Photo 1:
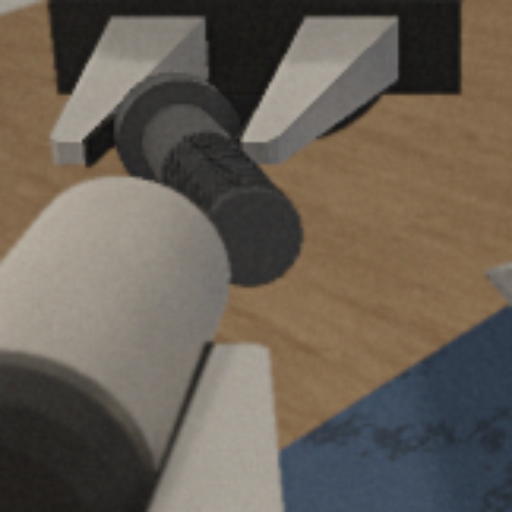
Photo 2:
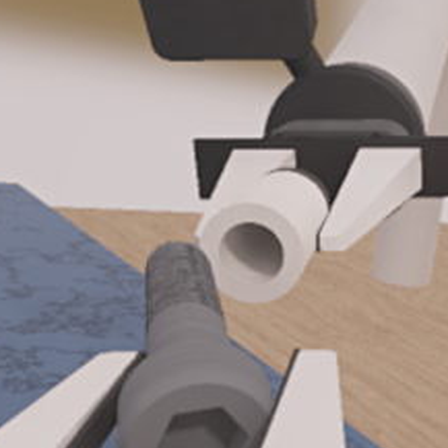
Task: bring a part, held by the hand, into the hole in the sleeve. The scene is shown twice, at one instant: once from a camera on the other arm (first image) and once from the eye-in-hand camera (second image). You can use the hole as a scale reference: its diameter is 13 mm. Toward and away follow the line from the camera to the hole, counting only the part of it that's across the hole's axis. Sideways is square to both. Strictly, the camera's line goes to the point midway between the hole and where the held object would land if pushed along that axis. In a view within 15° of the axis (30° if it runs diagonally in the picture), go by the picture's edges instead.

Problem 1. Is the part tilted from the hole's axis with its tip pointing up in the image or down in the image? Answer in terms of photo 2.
Up
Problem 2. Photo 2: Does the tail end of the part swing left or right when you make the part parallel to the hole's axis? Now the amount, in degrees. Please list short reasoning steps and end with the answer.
Tip at [178, 269]
50 mm back along its center line: [196, 402]
If it were straight, that would be at [48, 387]
The difference has a component of 135.0 px right
At about 7.99 px/mm, that's 135.0 / 7.99 = 16.9 mm
Its tail end leans asin(16.9 / 50) = 20° that way, so its tip points left
Final answer: 20° left
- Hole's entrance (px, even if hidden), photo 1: [129, 271]
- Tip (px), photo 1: [253, 239]
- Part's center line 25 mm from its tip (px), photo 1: [212, 184]
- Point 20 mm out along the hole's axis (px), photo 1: [168, 203]
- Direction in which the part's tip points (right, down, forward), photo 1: [0.34, 0.32, -0.88]
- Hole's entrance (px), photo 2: [251, 253]
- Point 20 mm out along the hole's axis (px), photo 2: [225, 285]
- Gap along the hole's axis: 9.6 mm
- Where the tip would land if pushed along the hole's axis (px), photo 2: [193, 255]
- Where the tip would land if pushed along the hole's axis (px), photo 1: [241, 274]
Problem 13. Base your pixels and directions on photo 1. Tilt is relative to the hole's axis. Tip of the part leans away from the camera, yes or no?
No
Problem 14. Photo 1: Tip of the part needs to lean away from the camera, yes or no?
Yes
